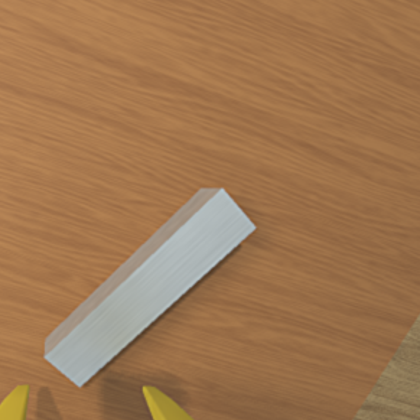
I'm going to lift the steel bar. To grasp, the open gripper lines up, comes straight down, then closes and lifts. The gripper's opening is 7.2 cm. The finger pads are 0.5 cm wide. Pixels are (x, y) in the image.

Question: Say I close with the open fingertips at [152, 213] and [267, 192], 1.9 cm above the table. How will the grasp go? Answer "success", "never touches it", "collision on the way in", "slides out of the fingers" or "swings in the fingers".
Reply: slides out of the fingers
